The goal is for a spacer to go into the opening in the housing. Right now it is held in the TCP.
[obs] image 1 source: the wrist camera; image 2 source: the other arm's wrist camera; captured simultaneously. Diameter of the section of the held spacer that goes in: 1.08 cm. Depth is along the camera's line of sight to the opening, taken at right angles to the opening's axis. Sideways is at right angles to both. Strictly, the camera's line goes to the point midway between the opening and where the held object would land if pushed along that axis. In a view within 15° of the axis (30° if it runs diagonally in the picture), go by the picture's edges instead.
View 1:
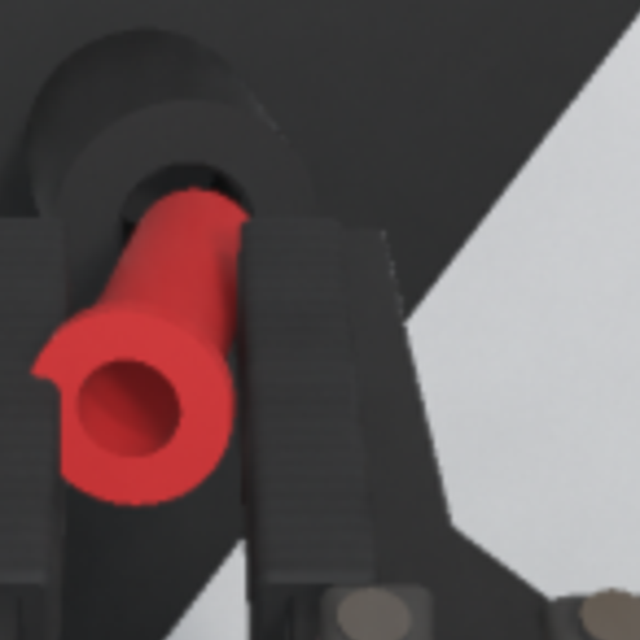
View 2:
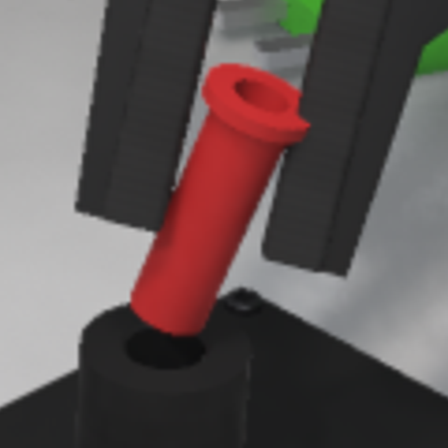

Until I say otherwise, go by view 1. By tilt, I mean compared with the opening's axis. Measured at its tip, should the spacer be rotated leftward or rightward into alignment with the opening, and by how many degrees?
Leftward, 16°
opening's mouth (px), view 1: (186, 229)
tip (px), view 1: (197, 250)
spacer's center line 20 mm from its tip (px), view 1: (159, 336)
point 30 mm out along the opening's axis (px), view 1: (249, 354)
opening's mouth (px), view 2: (165, 344)
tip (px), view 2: (167, 309)
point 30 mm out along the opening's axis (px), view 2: (177, 146)
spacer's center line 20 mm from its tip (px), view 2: (221, 187)
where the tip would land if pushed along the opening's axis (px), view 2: (165, 344)
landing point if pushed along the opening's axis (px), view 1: (186, 229)
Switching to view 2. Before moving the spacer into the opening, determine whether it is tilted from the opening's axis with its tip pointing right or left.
left
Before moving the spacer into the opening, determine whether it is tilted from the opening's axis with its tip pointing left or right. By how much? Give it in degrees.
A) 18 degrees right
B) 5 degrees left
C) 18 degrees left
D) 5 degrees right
C
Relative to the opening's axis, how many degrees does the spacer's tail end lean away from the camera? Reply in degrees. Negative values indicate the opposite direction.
-1
